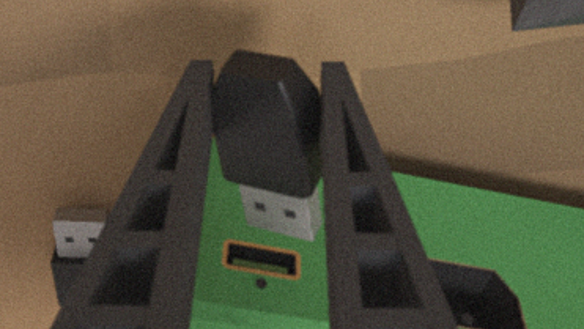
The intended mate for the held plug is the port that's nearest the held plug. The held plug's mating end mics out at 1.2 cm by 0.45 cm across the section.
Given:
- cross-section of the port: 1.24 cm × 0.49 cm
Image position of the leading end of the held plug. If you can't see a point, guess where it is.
(284, 224)
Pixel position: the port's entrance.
(261, 259)
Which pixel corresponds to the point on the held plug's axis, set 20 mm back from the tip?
(269, 135)
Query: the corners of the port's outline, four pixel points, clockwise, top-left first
(227, 242), (296, 254), (296, 276), (226, 264)
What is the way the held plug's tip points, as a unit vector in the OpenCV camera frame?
[0.12, 0.81, 0.57]
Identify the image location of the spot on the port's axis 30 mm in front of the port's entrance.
(306, 133)
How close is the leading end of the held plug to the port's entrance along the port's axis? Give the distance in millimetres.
10.6 mm
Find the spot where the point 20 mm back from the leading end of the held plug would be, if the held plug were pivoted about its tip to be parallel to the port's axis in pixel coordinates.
(316, 136)
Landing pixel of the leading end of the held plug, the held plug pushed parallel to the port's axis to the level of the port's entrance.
(269, 265)
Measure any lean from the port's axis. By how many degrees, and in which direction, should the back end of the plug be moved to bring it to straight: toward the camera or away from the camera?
6°, away from the camera
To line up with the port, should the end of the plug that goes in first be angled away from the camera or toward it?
toward
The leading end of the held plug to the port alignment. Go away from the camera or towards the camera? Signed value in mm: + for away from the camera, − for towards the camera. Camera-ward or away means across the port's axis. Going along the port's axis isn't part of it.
0.6
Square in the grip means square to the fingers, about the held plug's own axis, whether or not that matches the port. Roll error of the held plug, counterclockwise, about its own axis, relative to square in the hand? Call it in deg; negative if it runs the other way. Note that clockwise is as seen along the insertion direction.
-23
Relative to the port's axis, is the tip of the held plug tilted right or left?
right
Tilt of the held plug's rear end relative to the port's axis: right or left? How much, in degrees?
20° left
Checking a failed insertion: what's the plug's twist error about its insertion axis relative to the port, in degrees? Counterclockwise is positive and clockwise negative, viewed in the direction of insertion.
-23°
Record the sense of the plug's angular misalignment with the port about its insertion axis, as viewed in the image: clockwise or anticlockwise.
clockwise
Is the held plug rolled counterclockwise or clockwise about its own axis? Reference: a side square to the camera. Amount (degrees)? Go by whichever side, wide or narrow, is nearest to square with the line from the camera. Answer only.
30° clockwise
